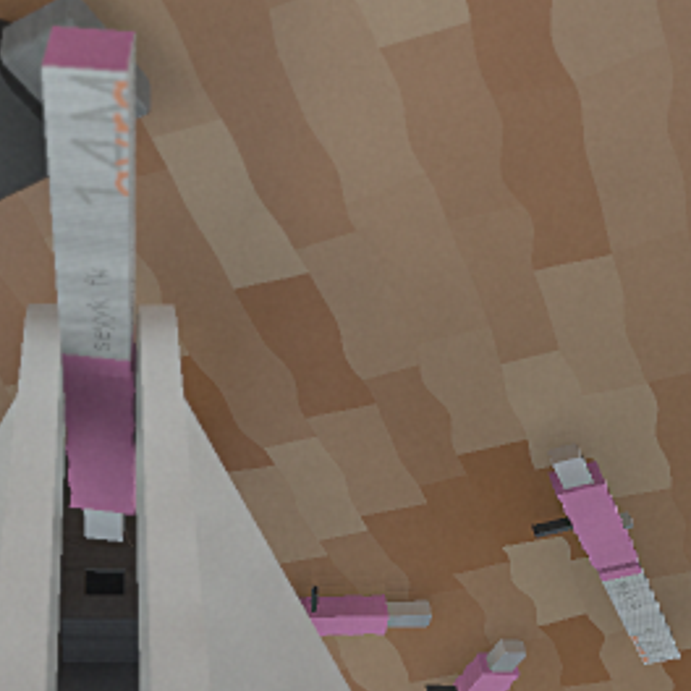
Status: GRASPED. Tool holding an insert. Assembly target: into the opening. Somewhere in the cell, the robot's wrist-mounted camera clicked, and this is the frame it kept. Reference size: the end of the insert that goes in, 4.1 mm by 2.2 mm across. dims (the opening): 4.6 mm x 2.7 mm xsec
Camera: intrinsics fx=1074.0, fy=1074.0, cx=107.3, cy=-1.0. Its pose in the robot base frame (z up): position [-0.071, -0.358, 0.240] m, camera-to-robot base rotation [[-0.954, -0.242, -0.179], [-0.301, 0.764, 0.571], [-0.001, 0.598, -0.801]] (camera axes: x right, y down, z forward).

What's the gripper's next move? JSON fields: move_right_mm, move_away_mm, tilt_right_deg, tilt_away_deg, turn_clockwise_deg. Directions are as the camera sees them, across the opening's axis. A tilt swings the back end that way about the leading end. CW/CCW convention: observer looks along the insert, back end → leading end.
{"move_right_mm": 0.1, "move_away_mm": 0.0, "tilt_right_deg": 1, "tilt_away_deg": 0, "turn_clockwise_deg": -7}
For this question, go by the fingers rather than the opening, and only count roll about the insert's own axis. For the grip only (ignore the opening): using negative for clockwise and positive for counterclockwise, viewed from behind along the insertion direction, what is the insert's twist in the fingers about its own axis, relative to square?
-7°
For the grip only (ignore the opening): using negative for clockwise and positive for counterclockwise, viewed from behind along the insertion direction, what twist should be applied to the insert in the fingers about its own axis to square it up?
7°
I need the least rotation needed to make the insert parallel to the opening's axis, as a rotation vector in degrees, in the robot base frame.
[0, 0, -1]
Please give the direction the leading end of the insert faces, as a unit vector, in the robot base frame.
[-0.32, 0.95, 0.00]
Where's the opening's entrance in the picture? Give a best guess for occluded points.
(105, 582)
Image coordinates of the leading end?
(105, 530)
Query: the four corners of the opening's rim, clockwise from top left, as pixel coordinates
(86, 570), (124, 570), (124, 594), (85, 593)
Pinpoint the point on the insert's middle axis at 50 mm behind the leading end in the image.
(95, 229)
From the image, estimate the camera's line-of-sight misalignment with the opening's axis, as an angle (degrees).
25 degrees
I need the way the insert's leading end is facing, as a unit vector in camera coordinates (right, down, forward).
[0.02, 0.80, 0.60]
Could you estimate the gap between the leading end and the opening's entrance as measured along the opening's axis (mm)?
12.2 mm
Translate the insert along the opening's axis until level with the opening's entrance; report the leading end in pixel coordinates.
(104, 582)
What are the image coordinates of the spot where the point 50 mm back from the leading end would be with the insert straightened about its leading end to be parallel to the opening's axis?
(109, 230)
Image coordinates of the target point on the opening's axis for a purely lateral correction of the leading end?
(106, 530)
